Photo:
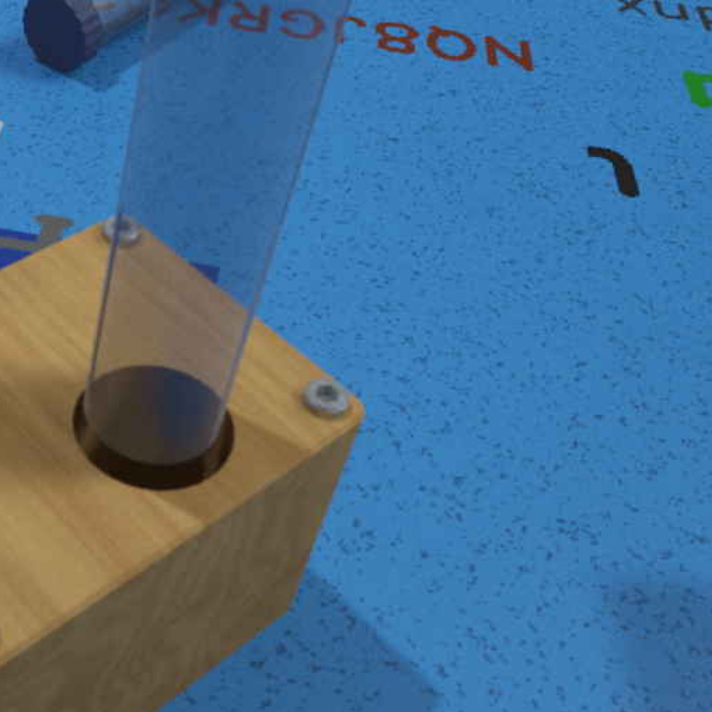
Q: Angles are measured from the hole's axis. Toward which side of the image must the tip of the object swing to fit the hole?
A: Right
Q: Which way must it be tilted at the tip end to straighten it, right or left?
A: right
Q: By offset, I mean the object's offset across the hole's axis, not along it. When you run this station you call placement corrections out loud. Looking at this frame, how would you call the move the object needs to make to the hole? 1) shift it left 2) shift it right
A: 2
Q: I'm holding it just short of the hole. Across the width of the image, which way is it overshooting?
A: To the left.
